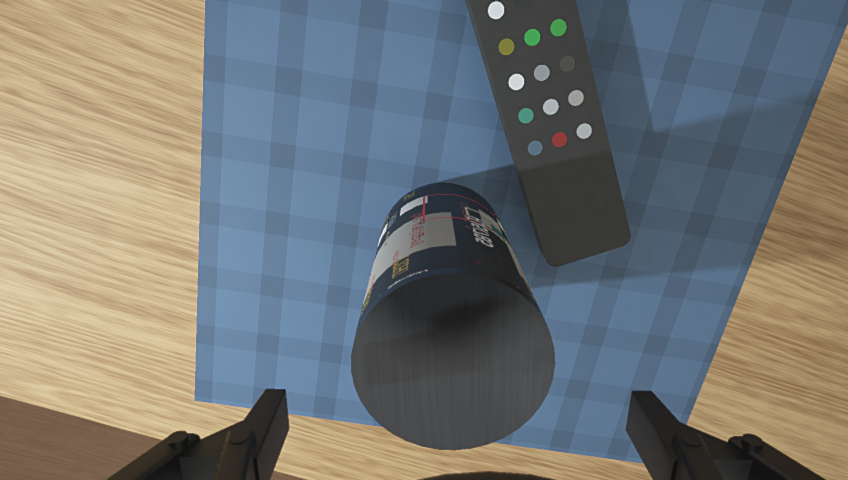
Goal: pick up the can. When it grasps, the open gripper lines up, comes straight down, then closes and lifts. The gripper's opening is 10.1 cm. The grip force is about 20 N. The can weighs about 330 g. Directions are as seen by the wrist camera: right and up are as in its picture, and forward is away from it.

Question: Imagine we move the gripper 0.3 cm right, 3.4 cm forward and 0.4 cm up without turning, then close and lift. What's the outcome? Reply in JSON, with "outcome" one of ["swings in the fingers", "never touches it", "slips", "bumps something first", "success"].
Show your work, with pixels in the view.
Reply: Open fingertips: (319, 367) and (598, 368)
Their height above the table: 10.4 cm
Way in: clear.
The fingers overlap it by 1.8 cm from their tips.
Width at the pads: 6.5 cm
Once gripped, the pads press on it about 10° from head-on.
Weight: about 330 g
Center of mass: (445, 288), 1.1 cm horizontally from the middle of where it's gripped
The pads can hold that.
Answer: {"outcome": "success"}
